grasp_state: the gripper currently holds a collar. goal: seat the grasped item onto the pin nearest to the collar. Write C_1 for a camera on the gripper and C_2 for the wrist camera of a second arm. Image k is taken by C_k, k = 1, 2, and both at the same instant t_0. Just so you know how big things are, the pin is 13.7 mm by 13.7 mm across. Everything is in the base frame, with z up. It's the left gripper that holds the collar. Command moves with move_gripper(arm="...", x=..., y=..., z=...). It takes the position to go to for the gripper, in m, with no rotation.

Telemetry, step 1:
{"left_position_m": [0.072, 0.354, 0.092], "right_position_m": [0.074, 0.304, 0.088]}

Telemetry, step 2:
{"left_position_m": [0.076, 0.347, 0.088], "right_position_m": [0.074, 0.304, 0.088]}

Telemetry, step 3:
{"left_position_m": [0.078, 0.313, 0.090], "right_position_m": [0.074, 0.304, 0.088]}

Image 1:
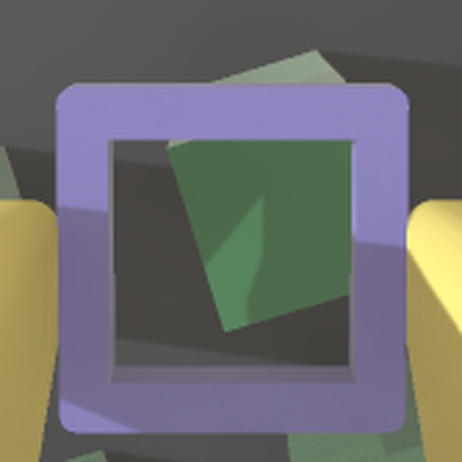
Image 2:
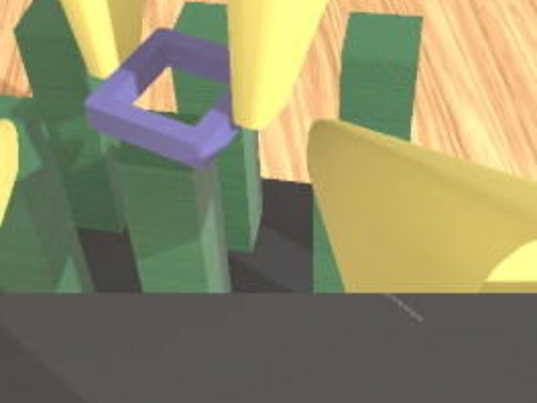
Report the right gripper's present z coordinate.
0.088
